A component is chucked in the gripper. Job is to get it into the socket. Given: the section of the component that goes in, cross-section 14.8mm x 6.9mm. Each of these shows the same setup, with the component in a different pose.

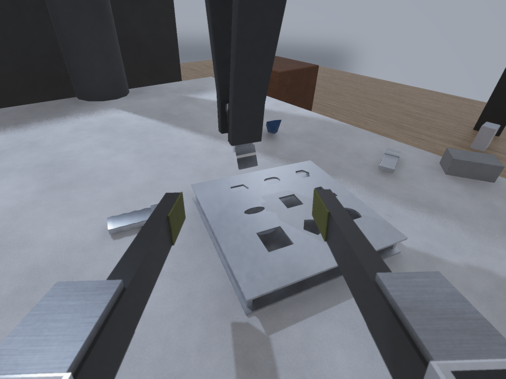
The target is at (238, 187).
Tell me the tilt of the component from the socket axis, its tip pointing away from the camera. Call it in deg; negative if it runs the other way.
-23
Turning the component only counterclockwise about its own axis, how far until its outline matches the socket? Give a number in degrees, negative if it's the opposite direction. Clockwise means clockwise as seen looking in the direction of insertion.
0
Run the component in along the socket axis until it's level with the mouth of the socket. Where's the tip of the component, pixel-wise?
(245, 192)
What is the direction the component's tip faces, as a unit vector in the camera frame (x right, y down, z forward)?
[0.16, 0.97, 0.20]

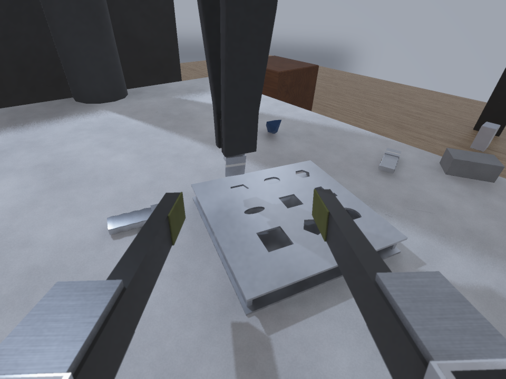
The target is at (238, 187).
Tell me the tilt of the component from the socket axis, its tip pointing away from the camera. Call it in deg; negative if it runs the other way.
+1
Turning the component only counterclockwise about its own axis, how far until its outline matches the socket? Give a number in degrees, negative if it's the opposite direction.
+1
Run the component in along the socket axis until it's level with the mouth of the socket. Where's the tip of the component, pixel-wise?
(233, 192)
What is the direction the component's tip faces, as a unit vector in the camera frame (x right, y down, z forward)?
[-0.10, 0.80, 0.59]

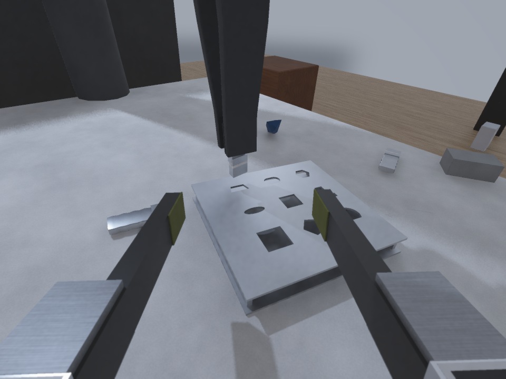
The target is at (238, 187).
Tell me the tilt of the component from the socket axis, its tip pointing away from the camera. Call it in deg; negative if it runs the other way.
-4
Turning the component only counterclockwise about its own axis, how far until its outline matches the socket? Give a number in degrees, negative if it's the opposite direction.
-20
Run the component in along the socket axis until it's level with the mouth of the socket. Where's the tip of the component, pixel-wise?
(237, 183)
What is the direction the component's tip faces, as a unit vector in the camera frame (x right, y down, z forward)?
[-0.01, 0.86, 0.51]

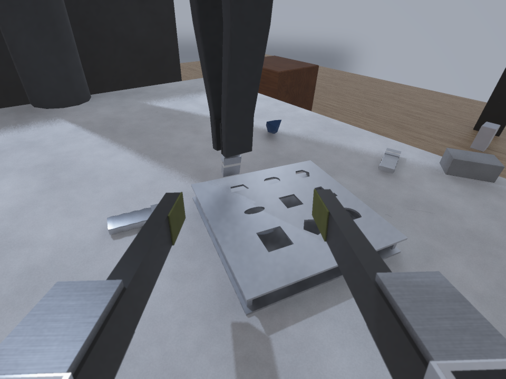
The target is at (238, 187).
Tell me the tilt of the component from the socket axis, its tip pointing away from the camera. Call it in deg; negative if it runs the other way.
-2
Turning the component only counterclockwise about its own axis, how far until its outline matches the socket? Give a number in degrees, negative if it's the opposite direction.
-9
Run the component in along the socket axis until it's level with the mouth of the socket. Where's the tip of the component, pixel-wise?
(229, 182)
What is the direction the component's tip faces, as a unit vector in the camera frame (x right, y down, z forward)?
[-0.13, 0.84, 0.53]

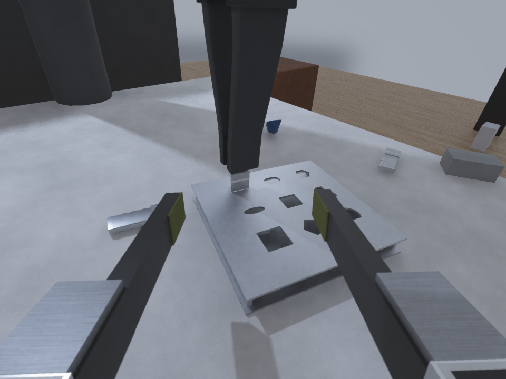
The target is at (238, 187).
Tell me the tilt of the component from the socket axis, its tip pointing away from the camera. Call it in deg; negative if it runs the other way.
0
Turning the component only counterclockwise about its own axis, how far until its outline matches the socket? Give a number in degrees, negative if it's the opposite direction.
0
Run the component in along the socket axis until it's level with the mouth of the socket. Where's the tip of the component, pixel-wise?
(238, 187)
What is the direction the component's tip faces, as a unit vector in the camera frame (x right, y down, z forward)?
[-0.04, 0.82, 0.57]

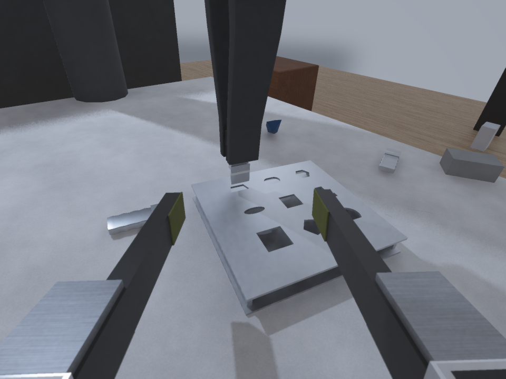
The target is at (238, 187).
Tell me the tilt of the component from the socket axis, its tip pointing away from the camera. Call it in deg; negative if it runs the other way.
0
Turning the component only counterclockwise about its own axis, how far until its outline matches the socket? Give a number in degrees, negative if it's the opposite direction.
0
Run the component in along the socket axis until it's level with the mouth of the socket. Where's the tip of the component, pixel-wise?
(238, 187)
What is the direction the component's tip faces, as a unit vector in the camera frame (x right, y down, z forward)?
[-0.04, 0.82, 0.57]

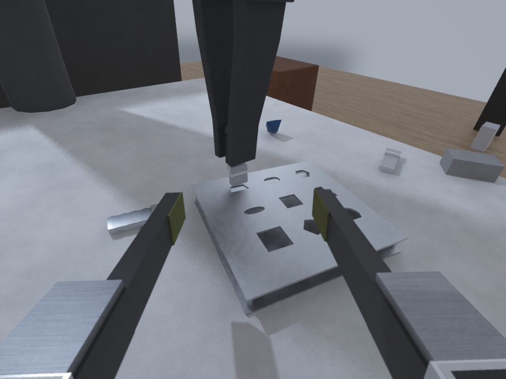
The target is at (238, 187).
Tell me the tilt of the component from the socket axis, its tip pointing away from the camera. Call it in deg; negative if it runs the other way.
-9
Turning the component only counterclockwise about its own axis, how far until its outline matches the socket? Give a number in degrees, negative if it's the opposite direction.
-13
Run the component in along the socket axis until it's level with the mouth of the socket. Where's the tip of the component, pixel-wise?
(237, 186)
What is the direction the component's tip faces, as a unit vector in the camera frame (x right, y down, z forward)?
[0.02, 0.90, 0.44]

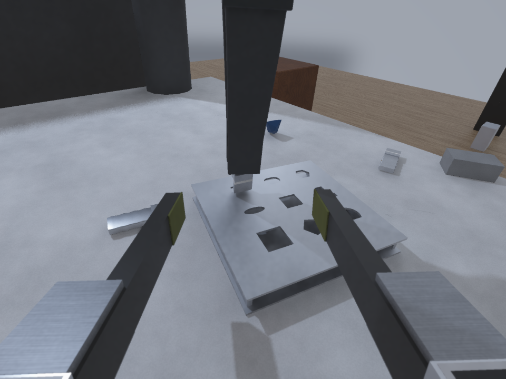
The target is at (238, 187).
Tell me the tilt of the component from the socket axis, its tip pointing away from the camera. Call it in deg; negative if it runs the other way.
+1
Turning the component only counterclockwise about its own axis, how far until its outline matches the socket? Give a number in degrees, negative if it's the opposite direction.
-2
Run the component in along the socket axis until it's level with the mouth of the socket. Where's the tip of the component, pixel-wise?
(241, 191)
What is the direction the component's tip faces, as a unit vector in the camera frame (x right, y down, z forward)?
[-0.07, 0.81, 0.58]
